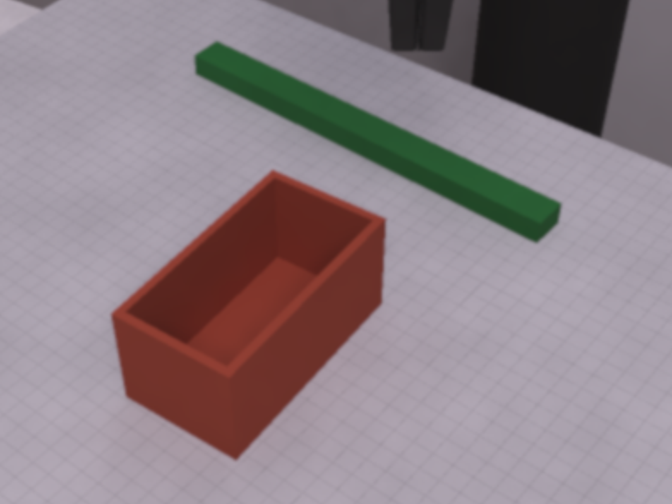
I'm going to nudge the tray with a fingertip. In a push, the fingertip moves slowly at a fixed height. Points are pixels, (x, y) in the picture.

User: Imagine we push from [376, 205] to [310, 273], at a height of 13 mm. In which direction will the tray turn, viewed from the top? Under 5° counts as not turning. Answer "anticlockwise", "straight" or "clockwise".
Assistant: straight
